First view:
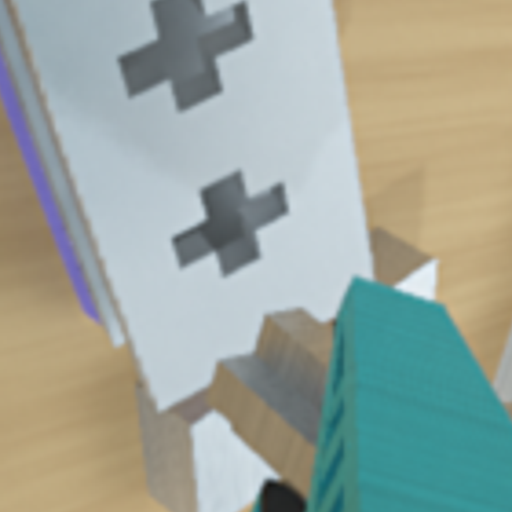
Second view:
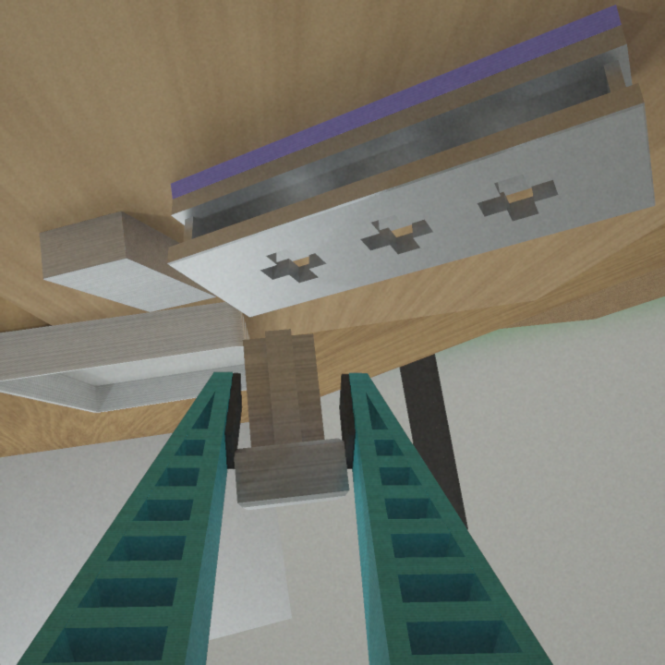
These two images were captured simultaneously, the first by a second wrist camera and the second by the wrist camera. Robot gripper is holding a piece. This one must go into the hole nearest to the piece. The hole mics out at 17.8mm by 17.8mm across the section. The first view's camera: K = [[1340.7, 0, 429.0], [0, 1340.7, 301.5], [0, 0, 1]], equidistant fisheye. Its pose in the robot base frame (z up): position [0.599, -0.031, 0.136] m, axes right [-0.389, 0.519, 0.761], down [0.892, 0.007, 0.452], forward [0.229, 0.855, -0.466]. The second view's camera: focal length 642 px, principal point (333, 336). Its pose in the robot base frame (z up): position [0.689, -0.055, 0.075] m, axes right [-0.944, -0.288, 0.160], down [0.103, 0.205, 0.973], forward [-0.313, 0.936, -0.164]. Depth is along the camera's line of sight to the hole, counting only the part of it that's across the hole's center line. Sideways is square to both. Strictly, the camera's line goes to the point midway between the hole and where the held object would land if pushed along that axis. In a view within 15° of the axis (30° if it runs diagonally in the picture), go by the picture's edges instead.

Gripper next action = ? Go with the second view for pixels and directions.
Swing the piece's rear end 5.2 deg to the left and 7.6 deg nearer to the camera, pivoting on its leading end. Turn it 31.4 deg anticlockwise, as seen from its rear end. Move the piece 4.0 mm to the right and 7.7 mm further from the camera. Then push it straight in.
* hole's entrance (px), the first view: (231, 225)
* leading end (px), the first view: (265, 369)
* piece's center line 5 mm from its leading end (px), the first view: (290, 391)
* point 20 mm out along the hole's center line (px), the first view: (303, 313)
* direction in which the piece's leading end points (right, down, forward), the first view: [-0.68, -0.52, 0.52]
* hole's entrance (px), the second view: (293, 266)
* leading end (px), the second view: (278, 340)
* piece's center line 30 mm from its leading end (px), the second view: (289, 460)
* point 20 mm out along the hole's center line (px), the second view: (293, 332)
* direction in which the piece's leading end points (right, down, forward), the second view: [-0.11, -0.96, 0.27]
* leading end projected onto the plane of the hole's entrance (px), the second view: (278, 252)
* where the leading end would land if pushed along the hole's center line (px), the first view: (175, 250)
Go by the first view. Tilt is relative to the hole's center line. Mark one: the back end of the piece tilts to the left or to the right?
right
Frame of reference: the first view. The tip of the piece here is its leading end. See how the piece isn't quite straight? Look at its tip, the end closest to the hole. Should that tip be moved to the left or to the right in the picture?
Right
